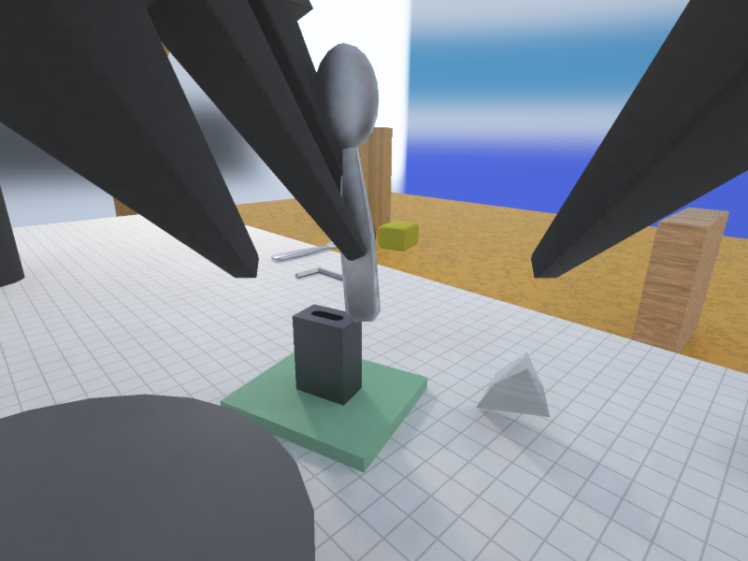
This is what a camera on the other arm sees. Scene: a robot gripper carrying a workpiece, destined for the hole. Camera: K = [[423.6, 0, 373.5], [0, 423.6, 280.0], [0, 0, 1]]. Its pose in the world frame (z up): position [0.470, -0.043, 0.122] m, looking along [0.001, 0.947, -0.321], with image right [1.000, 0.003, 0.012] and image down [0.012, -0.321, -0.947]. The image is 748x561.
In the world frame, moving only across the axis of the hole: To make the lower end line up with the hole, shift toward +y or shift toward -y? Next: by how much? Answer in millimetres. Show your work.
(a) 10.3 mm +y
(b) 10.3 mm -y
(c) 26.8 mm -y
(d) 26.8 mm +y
Move to the right ≈ -16.0 mm, along [1.00, 0.07, 0.00]
Move further from the camera ≈ 11.4 mm, along [-0.07, 1.00, 0.00]
y: -16.0 × 0.07 + 11.4 × 1.0 = 10.3 mm
=> a

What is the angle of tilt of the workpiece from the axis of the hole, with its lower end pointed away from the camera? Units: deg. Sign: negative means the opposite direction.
-13

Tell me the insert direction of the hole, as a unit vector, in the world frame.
[0.00, 0.00, -1.00]

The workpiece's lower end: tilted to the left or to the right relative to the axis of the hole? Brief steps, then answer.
Lower end at (363, 321)
50 mm back along its center line: (354, 202)
If it were straight, that would be at (364, 203)
The difference has a component of 9.1 px to the left
At about 2.48 px/mm, that's 9.1 / 2.48 = 3.7 mm
Its back end leans asin(3.7 / 50) = 4° that way, so its lower end points to the right
=> right

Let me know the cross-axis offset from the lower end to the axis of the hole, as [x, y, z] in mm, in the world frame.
[-16.8, 10.2, 0.0]

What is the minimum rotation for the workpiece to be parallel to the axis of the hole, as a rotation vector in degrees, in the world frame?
[13, 5, 0]

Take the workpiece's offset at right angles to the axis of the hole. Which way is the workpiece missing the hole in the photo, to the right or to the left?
It's missing it to the right.

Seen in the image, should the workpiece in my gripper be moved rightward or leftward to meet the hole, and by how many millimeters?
Leftward, 16.0 mm

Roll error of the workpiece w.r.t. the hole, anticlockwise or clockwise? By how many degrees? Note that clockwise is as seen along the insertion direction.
anticlockwise, 15 deg

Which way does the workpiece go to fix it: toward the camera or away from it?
Away from the camera, 11.4 mm.
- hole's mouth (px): (327, 315)
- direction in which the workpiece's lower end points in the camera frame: [0.08, 0.99, 0.10]
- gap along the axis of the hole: 2.1 mm
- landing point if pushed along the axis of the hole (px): (363, 325)
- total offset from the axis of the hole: 19.6 mm
